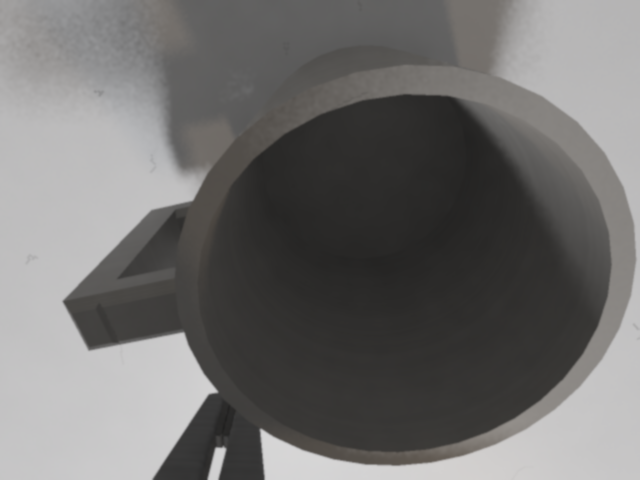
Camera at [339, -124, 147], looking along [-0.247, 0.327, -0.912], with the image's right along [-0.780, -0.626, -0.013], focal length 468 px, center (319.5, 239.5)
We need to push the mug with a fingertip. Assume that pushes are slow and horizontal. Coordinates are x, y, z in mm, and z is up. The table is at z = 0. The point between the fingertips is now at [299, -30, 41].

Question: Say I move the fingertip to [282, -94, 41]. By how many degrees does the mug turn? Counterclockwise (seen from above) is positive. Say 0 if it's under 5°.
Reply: 38
